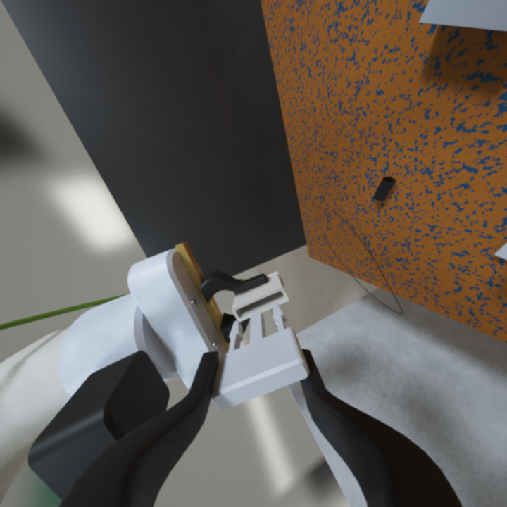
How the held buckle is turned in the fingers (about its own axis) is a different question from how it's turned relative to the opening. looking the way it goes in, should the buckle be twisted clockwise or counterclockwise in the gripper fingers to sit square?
clockwise
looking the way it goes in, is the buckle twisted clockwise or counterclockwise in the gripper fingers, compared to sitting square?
counterclockwise
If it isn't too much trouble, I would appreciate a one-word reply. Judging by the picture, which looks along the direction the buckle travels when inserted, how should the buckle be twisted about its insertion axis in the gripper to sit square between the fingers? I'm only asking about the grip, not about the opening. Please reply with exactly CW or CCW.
CW
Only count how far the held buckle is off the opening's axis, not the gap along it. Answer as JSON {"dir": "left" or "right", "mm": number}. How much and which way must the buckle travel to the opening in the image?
{"dir": "right", "mm": 2}
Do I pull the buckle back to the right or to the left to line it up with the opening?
right
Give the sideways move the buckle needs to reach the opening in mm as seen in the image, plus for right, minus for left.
+2 mm
